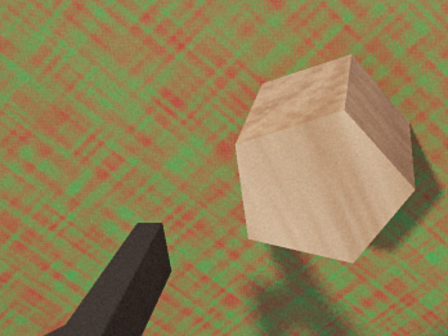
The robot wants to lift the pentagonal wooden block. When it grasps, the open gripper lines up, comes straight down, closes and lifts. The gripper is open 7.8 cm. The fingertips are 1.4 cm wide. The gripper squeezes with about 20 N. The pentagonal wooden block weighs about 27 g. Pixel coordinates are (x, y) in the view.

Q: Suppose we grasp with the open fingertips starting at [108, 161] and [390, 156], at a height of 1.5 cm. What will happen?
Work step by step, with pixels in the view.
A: Way in: a finger hits the pentagonal wooden block at [392, 174].
Answer: A finger hits the pentagonal wooden block on the way in.
